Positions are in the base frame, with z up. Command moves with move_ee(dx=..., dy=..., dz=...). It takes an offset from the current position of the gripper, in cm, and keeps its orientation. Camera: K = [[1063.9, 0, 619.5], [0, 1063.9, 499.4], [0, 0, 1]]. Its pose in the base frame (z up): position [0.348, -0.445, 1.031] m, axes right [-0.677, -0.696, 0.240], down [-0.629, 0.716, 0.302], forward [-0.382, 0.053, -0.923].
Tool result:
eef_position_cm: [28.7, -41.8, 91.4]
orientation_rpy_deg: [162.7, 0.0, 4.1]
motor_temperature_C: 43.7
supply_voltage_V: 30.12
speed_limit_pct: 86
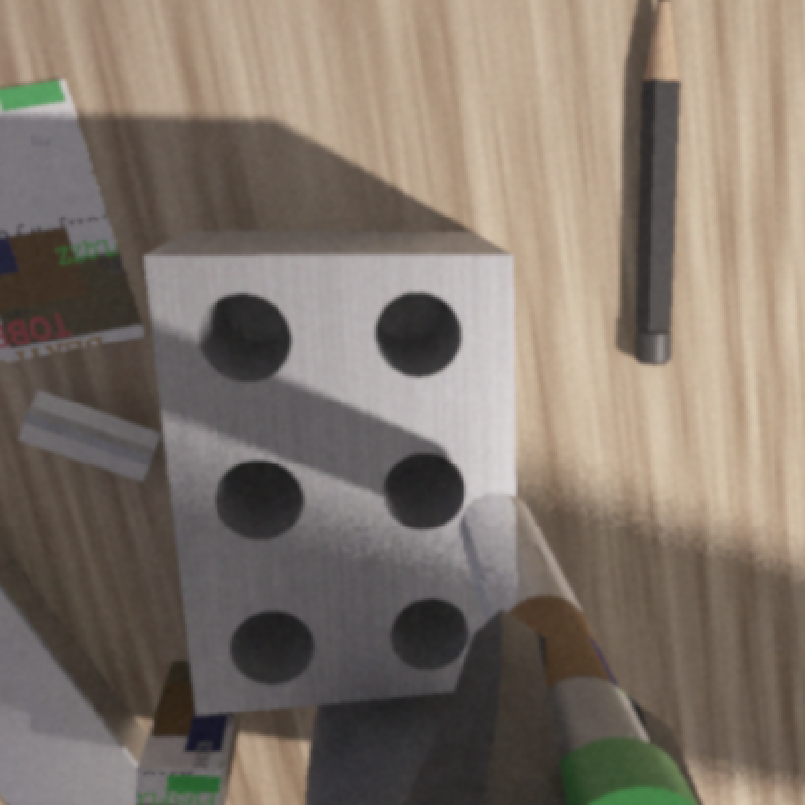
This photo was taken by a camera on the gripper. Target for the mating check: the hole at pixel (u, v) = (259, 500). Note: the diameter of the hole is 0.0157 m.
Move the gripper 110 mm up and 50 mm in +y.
move_ee(dx=0.0, dy=5.0, dz=11.0)
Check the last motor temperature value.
43.7 C
